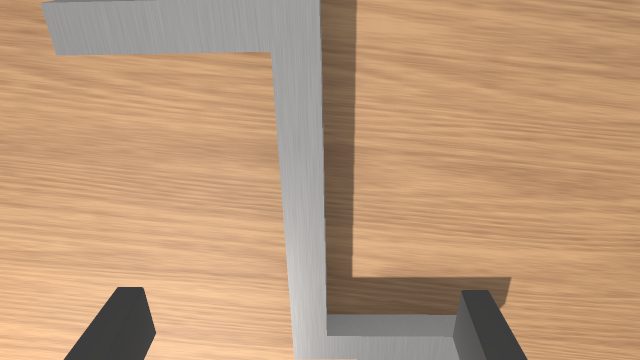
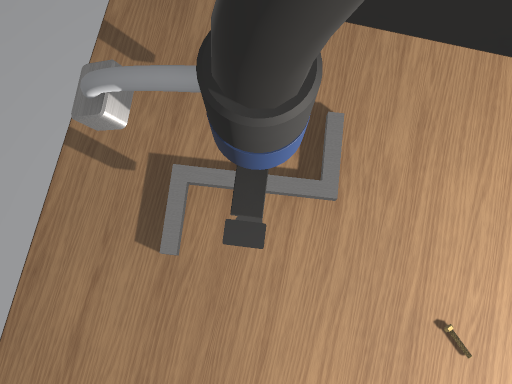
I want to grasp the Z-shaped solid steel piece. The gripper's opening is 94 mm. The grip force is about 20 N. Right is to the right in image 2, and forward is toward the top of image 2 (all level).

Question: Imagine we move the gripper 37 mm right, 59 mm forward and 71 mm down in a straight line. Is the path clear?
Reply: No
